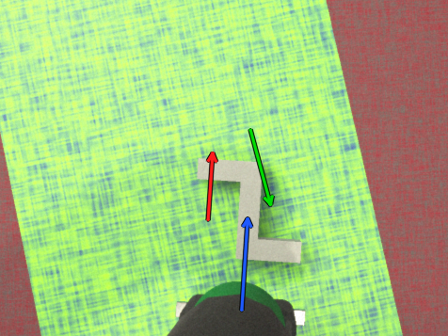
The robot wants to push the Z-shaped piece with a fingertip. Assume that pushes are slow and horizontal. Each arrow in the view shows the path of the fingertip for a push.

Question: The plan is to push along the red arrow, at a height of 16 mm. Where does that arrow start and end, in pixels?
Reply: From (208, 219) to (212, 153)

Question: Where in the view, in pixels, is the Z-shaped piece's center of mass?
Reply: (249, 209)

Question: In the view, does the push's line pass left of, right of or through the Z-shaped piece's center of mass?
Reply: Left of it

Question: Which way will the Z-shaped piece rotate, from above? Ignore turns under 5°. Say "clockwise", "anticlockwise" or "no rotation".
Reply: clockwise
